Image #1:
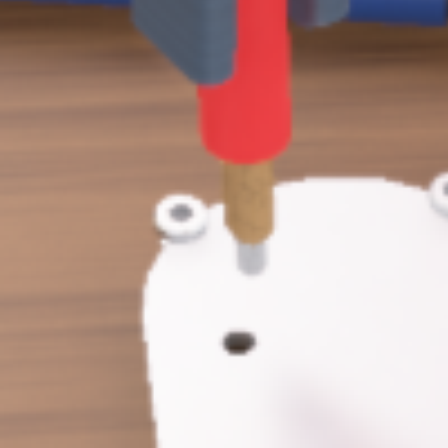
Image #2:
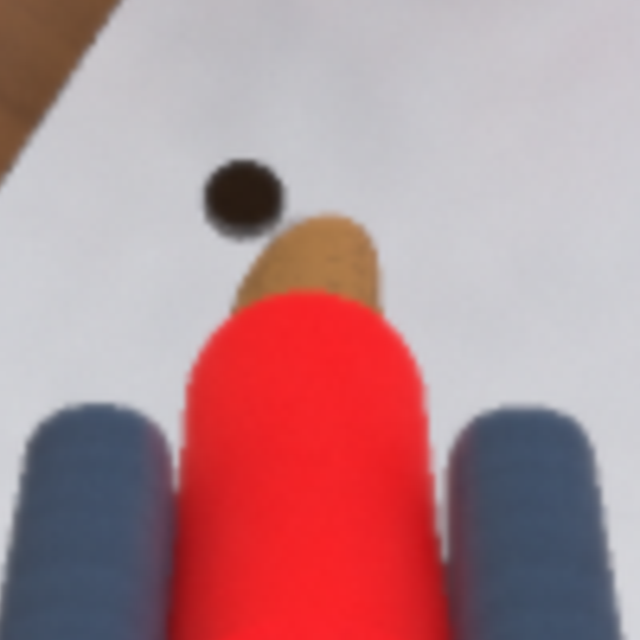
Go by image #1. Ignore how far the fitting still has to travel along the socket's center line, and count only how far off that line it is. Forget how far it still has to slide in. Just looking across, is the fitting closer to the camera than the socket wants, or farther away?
farther away

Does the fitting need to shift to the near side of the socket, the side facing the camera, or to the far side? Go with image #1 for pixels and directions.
near

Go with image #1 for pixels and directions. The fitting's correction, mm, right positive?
-1.9 mm

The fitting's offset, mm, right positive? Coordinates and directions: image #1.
1.9 mm

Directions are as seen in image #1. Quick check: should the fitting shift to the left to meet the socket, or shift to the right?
It should shift to the left.
